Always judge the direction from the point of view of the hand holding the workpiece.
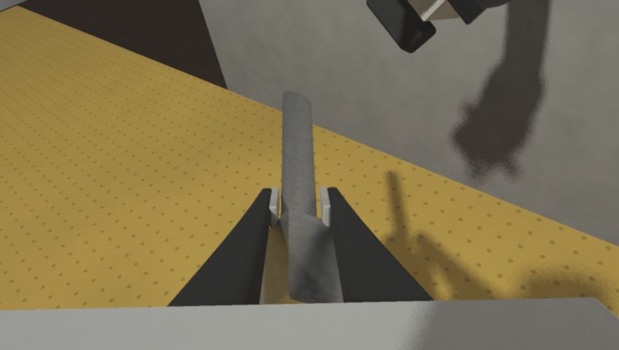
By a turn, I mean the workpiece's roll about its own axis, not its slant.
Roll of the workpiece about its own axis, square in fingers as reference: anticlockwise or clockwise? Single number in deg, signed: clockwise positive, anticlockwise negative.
32

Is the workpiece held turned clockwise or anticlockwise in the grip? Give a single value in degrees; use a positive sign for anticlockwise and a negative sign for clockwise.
-32
